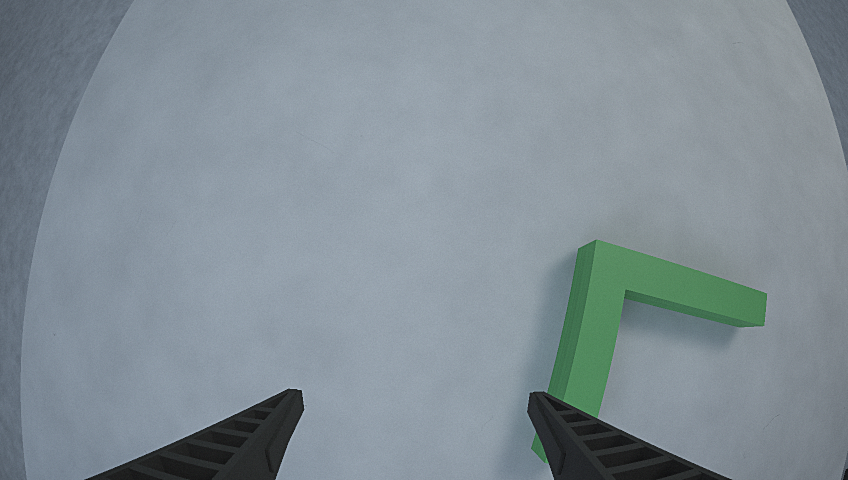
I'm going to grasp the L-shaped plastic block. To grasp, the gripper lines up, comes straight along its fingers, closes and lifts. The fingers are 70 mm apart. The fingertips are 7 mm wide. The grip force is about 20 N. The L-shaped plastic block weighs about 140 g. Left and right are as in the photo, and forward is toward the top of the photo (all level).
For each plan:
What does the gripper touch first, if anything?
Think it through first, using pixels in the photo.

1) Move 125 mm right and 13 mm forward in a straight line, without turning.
Path of the gripper's tip: (415, 405) to (735, 335)
Height above the table: 102 mm to 102 mm
Nothing is in the way.
Answer: Nothing
